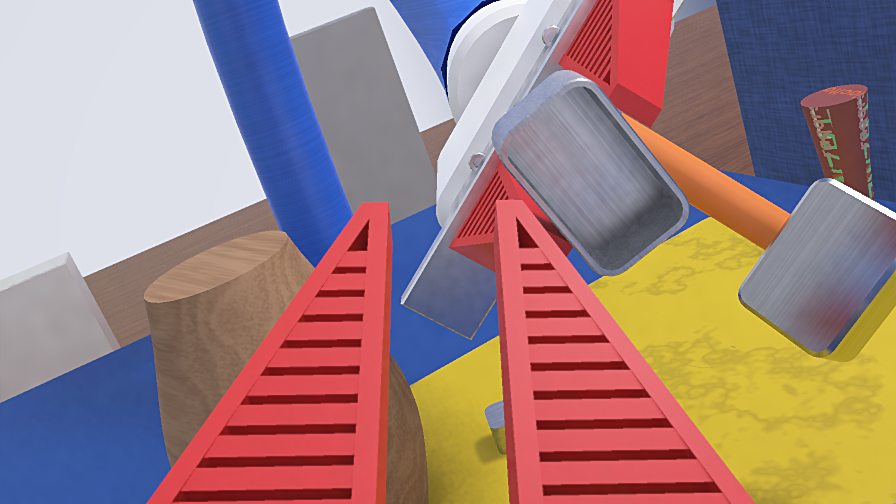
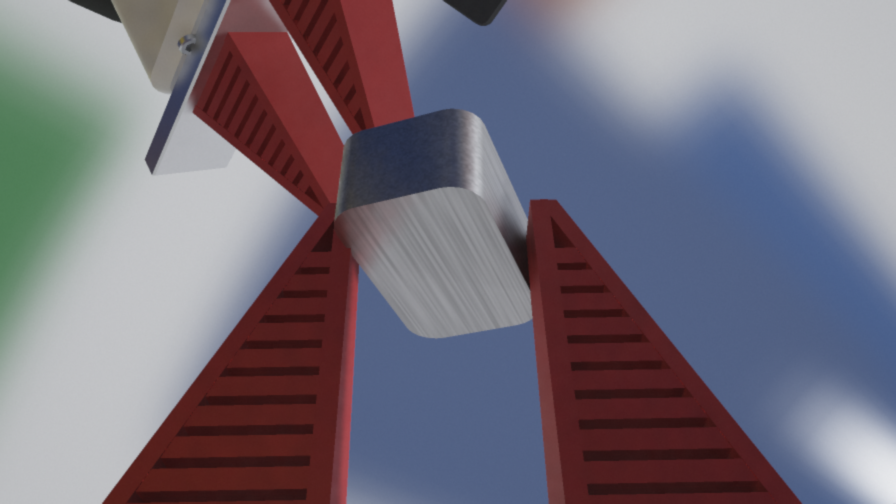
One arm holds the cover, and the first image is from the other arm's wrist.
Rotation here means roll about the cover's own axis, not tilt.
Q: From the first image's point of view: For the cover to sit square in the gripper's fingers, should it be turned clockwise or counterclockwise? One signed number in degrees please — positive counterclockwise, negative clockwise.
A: 20
